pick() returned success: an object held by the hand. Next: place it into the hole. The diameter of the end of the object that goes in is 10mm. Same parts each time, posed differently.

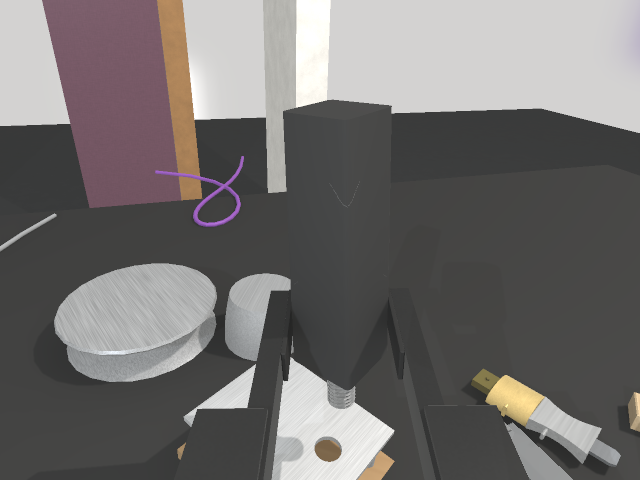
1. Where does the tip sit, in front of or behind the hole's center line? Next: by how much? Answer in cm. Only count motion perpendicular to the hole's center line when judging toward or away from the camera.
Behind, 0.26 cm
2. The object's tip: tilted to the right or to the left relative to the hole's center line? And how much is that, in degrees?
Right, 8°
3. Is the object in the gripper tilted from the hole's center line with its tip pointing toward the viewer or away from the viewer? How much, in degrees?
Toward, 2°

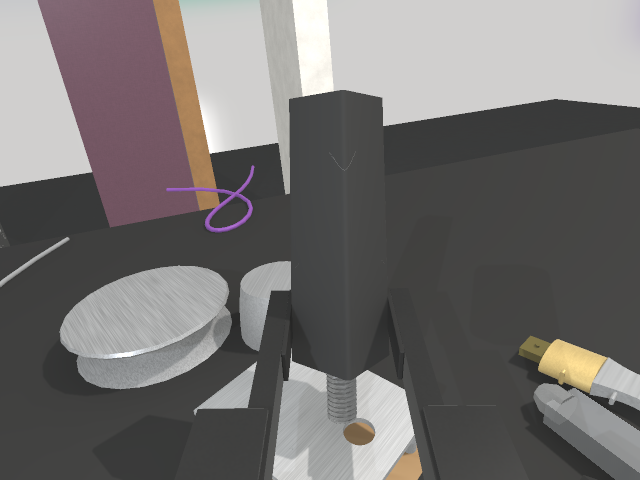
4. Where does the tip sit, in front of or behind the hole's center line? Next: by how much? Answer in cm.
Behind, 0.23 cm
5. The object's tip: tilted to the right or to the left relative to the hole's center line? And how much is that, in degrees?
Right, 1°
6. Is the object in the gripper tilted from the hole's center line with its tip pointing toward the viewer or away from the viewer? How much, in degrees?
Toward, 18°

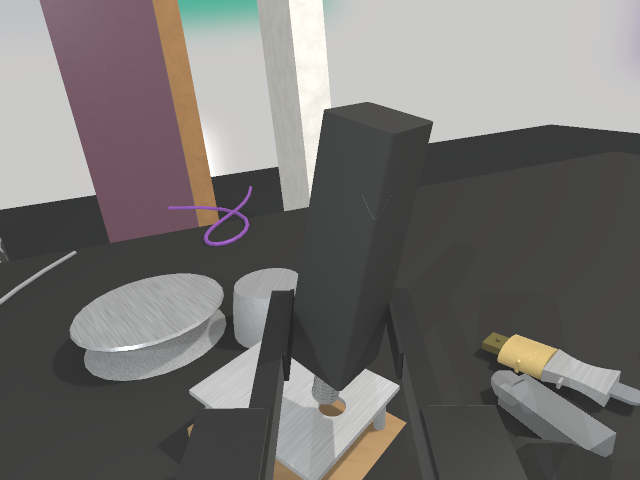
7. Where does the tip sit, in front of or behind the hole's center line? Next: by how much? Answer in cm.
In front, 0.38 cm
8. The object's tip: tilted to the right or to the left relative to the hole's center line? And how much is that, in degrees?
Left, 9°
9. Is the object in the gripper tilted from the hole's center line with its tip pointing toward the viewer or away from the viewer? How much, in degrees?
Away, 6°

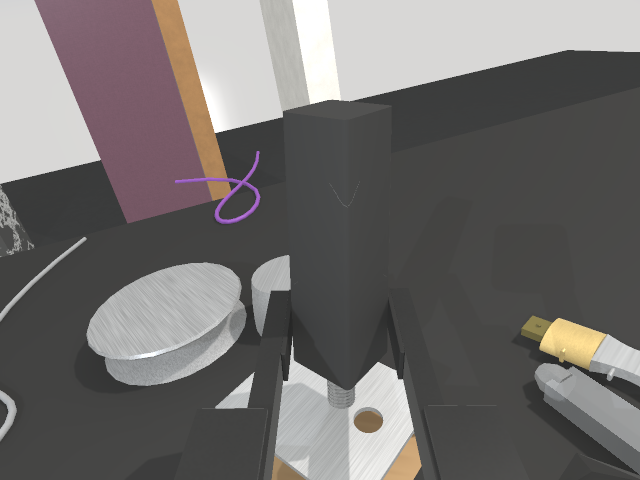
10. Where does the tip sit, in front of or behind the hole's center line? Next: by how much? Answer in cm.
Behind, 0.46 cm
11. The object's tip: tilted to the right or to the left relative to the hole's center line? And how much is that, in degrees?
Left, 4°
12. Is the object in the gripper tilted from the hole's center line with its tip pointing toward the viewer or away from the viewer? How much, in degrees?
Toward, 4°

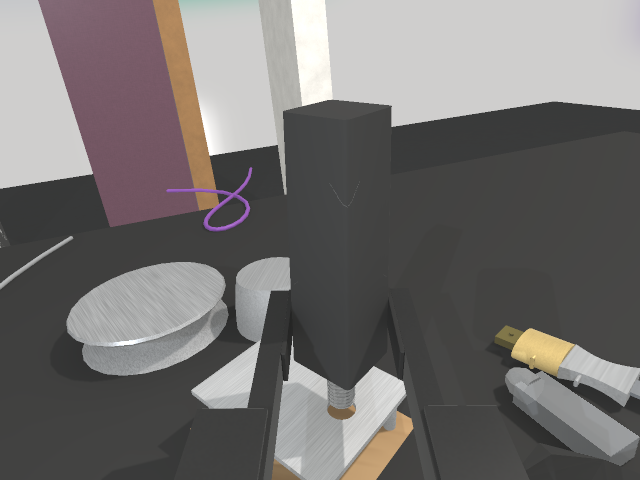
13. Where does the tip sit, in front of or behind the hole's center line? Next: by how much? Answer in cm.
0.00 cm
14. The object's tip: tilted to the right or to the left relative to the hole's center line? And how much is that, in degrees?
0°
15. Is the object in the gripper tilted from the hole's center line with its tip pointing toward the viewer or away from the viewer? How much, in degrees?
0°

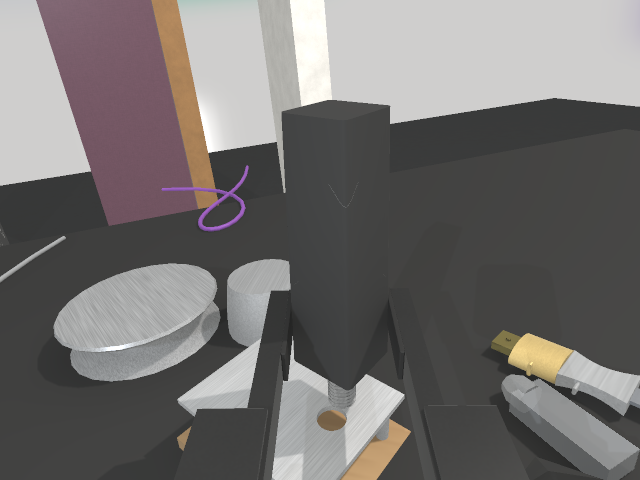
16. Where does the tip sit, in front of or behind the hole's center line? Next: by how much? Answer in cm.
Behind, 0.54 cm
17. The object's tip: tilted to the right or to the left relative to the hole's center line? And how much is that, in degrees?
0°
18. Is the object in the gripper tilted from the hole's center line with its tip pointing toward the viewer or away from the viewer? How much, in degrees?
0°
